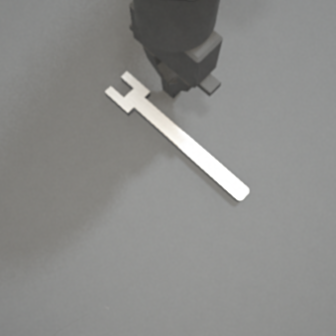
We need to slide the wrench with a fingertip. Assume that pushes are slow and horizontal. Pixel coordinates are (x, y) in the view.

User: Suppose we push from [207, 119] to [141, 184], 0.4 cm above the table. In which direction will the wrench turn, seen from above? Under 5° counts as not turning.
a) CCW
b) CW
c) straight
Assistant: b
